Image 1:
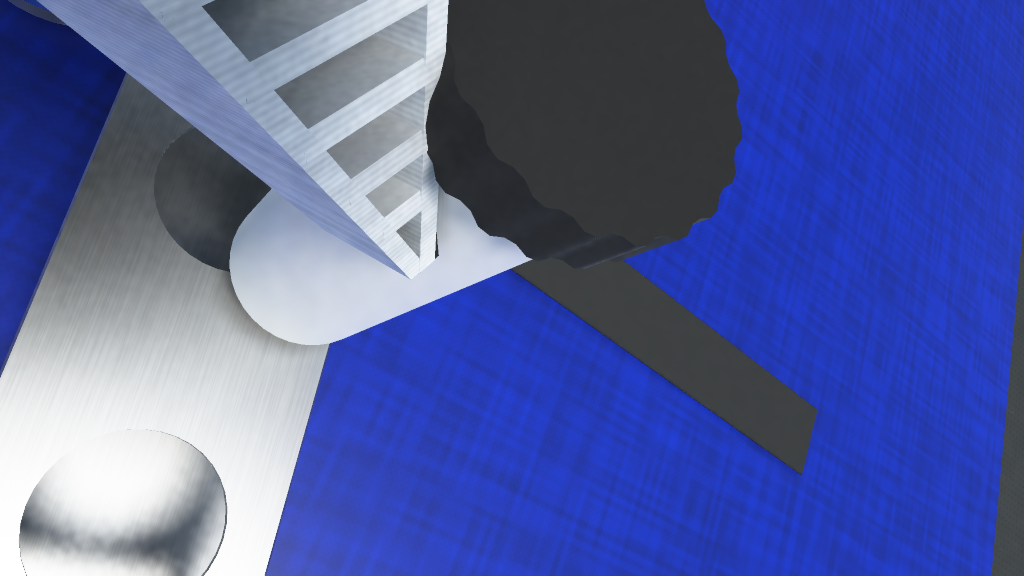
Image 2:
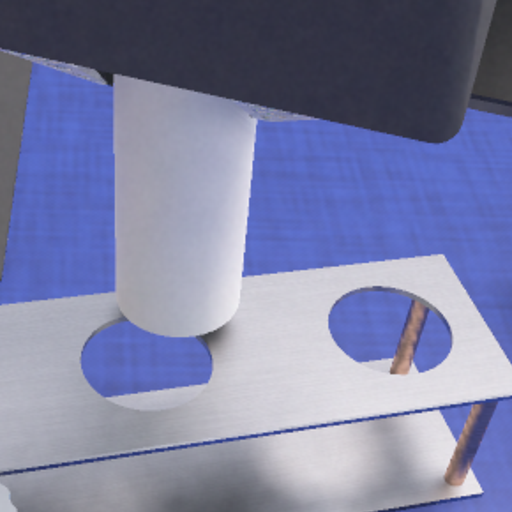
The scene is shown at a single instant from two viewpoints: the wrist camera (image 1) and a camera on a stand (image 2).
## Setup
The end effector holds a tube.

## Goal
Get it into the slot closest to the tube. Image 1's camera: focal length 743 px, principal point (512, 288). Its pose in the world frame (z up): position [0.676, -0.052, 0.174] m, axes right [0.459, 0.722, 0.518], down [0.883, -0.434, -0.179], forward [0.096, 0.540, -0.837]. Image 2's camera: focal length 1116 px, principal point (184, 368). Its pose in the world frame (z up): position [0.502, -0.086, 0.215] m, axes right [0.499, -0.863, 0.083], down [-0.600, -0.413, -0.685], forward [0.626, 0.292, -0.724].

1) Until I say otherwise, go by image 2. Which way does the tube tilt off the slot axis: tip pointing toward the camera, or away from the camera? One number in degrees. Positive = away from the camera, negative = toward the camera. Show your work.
Tip at (177, 297)
50 mm back along its center line: (185, 106)
If it were straight, that would be at (197, 109)
The difference has a component of 2.0 px away from the camera
At about 2.9 px/mm, that's 2.0 / 2.9 = 0.7 mm
Its top leans asin(0.7 / 50) = 1° that way, so its tip points toward the camera
So: -1
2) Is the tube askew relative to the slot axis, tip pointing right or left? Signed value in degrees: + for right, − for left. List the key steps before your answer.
Tip at (177, 297)
50 mm back along its center line: (185, 106)
If it were straight, that would be at (197, 109)
The difference has a component of 12.2 px left
At about 5.14 px/mm, that's 12.2 / 5.14 = 2.4 mm
Its top leans asin(2.4 / 50) = 3° that way, so its tip points right
So: 3
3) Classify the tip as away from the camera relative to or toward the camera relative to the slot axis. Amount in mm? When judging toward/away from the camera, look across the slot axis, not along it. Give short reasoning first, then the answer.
Image 2: tip at (177, 297), slot at (147, 360)
Image 1: tip at (308, 269), slot at (242, 194)
Let g be the gap along the axis, d the offset away from image 2's camera, and s the offset to the right in image 2
s ≈ 5.4 mm
In image 2 it looks 14.8 mm out along the axis: 0.69 g + 0.72 d - 0.01 s = 14.8
In image 1 it looks 16.6 mm across the axis (right is positive): 1.0 d - 0.03 s = 16.6
Solving: g = 4.0 mm, d = 16.8 mm
So: Away, 16.8 mm
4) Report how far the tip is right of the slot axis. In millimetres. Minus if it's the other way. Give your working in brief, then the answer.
Tip at (177, 297), slot at (147, 360)
Gap along the axis ≈ 4.0 mm
Pushed straight in, it lands at (176, 310)
Its miss has a component of 24.3 px right
Scale that way ≈ 4.46 px/mm
Offset = 24.3 / 4.46 = 5.4 mm
So: 5.4
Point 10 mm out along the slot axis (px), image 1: (255, 178)
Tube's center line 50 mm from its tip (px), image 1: (438, 178)
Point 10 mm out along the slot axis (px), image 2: (149, 328)
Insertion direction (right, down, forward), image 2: [-0.08, 0.69, 0.72]
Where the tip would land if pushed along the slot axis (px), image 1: (302, 273)
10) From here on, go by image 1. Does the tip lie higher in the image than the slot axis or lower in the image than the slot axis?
Lower
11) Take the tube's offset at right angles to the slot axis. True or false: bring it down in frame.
False
